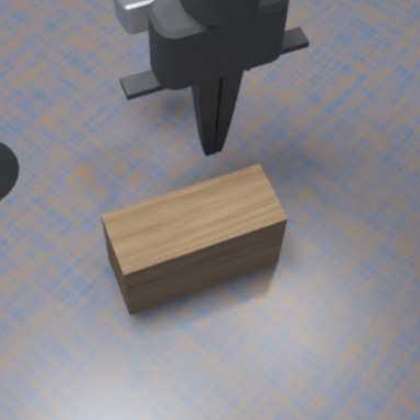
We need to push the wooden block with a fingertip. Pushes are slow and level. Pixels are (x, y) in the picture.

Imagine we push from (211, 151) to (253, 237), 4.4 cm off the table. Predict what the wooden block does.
It slides, and turns clockwise by about 35° (seen from above).

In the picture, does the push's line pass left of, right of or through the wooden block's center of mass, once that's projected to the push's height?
Right of it

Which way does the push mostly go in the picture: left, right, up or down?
down
